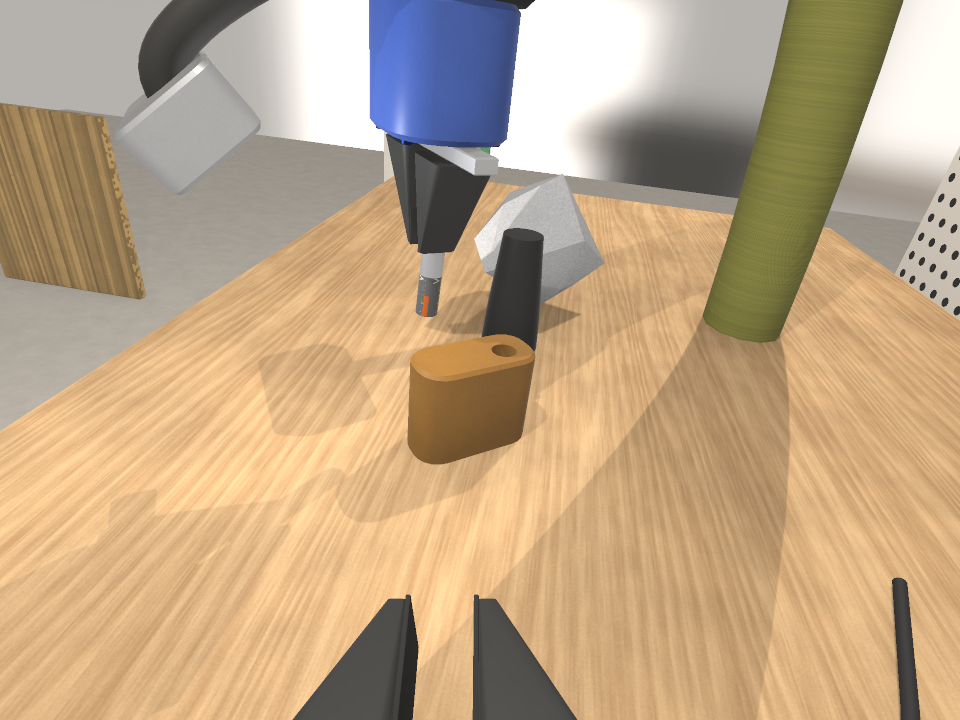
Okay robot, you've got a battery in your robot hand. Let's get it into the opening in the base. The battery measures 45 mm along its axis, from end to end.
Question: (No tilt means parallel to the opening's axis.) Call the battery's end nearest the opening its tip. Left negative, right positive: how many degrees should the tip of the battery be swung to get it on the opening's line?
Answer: 3.4°
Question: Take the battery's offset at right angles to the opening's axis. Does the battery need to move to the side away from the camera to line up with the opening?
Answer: No
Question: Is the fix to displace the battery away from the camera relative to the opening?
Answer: No
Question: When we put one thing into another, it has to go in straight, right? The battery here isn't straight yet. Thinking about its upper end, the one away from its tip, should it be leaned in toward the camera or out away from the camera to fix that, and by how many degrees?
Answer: In toward the camera, 3.0 degrees.
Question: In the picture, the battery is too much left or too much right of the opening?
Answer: Too much left
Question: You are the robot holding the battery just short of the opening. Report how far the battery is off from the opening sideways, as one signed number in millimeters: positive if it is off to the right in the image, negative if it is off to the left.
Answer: -39.2 mm
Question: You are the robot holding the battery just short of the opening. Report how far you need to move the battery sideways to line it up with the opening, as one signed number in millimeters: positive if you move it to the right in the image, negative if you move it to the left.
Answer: +39.2 mm
